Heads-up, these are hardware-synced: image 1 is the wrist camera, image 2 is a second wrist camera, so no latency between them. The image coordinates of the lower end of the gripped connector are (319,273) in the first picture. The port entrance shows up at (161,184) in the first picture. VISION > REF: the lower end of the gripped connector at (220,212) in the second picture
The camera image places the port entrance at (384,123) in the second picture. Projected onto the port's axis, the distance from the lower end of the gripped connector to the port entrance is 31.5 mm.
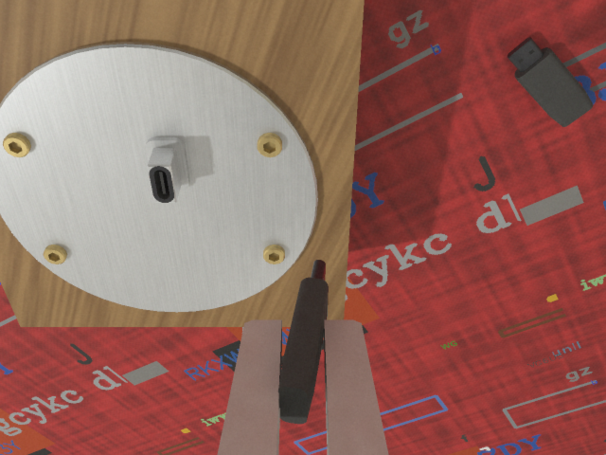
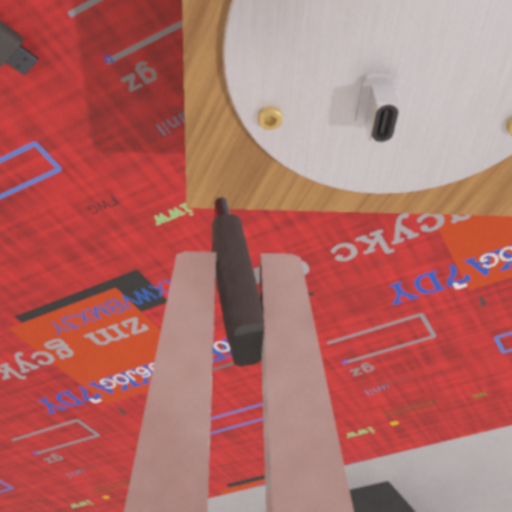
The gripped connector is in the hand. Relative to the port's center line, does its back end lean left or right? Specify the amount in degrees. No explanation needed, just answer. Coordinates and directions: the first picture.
9° left
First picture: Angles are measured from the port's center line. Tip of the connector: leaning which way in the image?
Right
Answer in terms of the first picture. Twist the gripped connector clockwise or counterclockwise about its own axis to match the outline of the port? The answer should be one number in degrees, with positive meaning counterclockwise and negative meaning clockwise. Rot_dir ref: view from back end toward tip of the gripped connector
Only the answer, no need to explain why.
0
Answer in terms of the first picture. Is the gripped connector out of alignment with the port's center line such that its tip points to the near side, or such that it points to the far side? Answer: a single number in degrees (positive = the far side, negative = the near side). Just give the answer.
-4
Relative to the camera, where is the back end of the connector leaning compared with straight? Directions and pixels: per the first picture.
Away from the camera
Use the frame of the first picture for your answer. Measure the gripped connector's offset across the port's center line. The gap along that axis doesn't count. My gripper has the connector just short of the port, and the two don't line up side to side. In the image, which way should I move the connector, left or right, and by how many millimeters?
Left, 37.9 mm
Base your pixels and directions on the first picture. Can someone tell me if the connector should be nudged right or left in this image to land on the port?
It should be nudged left.
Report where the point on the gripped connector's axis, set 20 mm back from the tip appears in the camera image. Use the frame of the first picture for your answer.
(304,350)
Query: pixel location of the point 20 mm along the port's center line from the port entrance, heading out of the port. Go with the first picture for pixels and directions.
(145,236)
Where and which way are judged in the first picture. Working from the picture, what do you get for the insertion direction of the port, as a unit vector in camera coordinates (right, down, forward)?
[0.00, -0.63, 0.77]
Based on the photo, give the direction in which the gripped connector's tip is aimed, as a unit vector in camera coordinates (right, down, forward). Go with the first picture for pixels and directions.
[0.16, -0.65, 0.74]
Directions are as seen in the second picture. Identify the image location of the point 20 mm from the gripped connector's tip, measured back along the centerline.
(236,289)
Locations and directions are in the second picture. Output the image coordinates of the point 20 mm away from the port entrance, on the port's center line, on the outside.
(401,179)
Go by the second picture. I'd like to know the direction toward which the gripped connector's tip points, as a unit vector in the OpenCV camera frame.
[-0.16, -0.60, 0.78]
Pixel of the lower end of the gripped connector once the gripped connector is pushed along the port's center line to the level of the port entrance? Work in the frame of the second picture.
(223,118)
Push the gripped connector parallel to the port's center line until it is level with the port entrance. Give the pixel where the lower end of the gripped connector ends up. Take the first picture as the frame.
(316,185)
